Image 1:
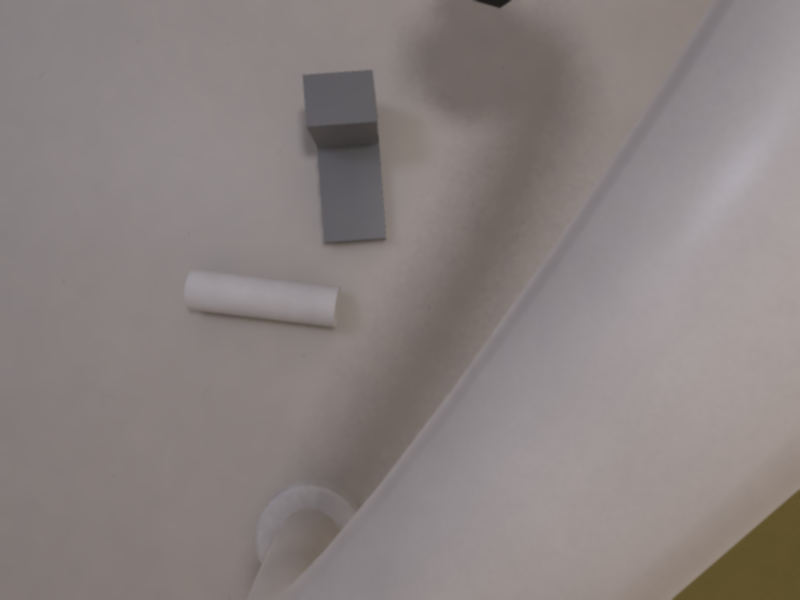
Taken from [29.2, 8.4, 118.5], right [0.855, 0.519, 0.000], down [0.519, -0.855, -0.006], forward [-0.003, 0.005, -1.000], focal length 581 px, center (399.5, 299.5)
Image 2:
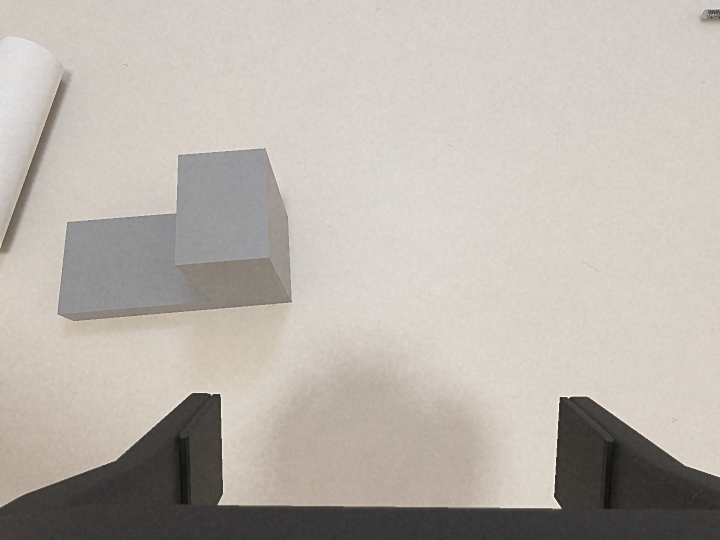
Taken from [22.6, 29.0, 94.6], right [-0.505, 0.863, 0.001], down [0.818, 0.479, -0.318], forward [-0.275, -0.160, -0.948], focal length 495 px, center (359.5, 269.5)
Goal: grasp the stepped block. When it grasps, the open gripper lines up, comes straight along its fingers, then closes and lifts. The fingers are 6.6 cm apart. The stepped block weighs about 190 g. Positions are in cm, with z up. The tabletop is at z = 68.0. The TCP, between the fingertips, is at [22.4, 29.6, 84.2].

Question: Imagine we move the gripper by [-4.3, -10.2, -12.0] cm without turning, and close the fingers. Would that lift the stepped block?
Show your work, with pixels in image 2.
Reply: Open fingertips: [166, 246] and [302, 247]
Their height above the table: 4.2 cm
Way in: clear.
The fingers overlap it by 3.6 cm from their tips.
Width at the pads: 4.0 cm
Once gripped, the pads press on it head-on.
Weight: about 190 g
Center of mass: [209, 246]
The pads can hold that.
Answer: Yes

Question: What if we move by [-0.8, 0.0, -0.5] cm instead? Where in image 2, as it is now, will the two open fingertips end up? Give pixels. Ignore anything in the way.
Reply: [250, 409] and [562, 412]

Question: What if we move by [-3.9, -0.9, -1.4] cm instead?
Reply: [297, 282] and [562, 284]
